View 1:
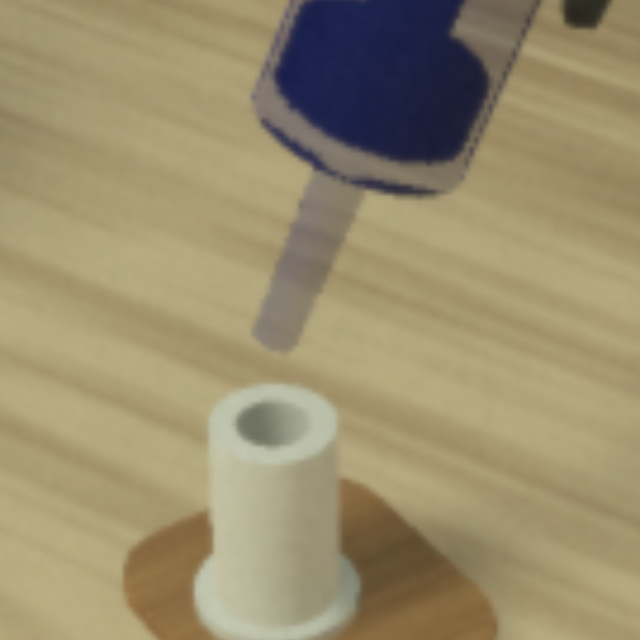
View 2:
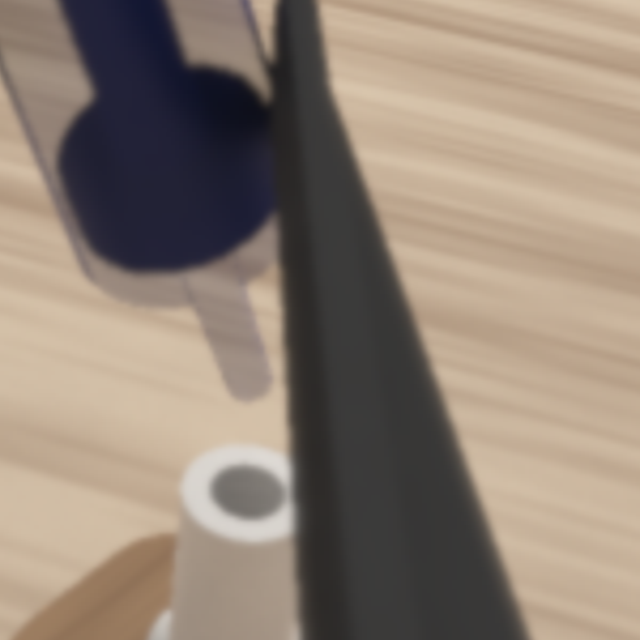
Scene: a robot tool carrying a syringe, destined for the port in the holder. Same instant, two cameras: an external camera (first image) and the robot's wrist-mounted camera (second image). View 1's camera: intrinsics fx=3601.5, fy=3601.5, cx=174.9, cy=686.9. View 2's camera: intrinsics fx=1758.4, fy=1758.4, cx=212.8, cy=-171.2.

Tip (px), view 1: (273, 339)
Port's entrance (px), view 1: (273, 423)
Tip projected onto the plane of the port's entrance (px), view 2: (240, 479)
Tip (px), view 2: (250, 383)
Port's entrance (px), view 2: (247, 491)

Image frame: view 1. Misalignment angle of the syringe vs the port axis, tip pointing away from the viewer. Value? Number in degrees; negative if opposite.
-6

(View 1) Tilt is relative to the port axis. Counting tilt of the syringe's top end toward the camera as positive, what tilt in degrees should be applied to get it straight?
6°
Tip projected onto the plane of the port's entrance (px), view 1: (275, 434)

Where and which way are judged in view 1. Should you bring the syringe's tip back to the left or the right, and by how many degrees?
The right, 21°

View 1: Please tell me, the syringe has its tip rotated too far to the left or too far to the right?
Too far to the left.
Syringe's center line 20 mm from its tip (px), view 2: (196, 232)

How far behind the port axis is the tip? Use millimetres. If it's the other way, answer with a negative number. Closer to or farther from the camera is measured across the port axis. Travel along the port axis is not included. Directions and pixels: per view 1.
-1.6
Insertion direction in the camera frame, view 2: [-0.08, 0.93, 0.37]
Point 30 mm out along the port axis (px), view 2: (277, 216)
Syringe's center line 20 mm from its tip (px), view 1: (349, 156)
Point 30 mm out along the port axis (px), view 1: (266, 157)
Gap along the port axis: 11.1 mm
